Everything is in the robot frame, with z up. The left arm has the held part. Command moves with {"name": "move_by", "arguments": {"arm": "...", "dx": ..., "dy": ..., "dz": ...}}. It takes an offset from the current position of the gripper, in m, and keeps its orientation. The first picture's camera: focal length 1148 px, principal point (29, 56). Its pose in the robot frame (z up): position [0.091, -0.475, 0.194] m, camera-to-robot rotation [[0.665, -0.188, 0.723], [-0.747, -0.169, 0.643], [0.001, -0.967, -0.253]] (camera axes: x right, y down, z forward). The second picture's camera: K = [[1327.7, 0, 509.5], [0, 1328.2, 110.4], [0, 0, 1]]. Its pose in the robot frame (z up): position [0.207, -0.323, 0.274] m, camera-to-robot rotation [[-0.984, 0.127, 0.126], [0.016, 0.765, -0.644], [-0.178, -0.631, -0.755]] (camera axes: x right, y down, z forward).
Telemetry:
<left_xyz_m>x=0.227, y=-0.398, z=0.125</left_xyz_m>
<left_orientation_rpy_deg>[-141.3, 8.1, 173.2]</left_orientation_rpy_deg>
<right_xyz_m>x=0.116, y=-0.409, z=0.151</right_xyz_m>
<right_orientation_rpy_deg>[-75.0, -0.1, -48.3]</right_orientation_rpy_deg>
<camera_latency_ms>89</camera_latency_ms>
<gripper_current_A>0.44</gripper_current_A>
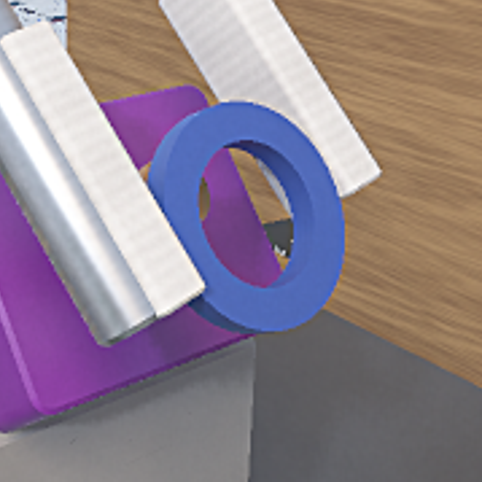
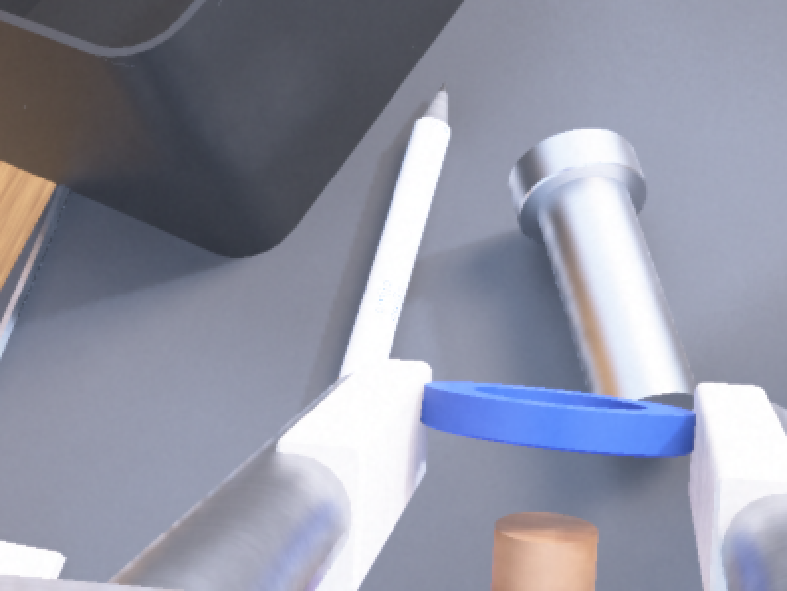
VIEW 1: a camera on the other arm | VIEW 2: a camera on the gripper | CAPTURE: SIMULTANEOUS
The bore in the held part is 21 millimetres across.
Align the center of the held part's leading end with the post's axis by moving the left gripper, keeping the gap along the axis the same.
{"name": "move_by", "arguments": {"arm": "left", "dx": 0.000, "dy": 0.005, "dz": 0.006}}

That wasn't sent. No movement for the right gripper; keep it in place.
{"name": "move_by", "arguments": {"arm": "right", "dx": 0.000, "dy": 0.000, "dz": 0.000}}
